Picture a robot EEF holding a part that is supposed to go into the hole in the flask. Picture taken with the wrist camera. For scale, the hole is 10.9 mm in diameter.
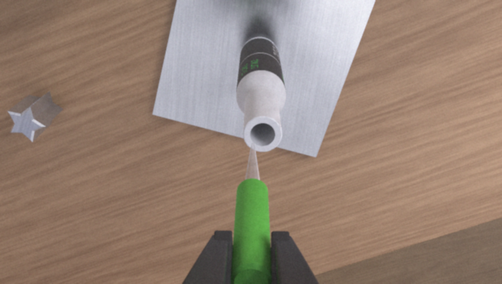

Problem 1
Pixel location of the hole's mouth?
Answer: x=262, y=134
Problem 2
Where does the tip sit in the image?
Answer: x=252, y=144
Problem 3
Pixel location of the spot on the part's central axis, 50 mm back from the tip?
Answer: x=252, y=209
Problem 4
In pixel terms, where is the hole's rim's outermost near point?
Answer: x=262, y=123
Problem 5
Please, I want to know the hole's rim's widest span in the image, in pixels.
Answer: 25 px
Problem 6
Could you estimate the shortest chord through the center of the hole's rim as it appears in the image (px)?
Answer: 23 px
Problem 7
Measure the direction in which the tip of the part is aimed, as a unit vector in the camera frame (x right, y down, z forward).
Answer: [0.01, -0.41, 0.91]
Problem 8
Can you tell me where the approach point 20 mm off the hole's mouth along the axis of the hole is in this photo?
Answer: x=263, y=154
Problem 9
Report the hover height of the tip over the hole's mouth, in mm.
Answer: 12 mm
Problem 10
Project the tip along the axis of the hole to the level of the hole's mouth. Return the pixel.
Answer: x=252, y=132
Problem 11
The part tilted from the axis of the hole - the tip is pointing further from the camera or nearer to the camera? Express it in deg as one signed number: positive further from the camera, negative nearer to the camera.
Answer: 0
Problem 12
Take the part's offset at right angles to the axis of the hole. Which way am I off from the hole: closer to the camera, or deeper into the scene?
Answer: Closer to the camera.
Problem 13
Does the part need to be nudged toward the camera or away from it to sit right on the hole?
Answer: Away from it
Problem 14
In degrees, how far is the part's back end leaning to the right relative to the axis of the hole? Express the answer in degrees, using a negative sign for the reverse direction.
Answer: 0
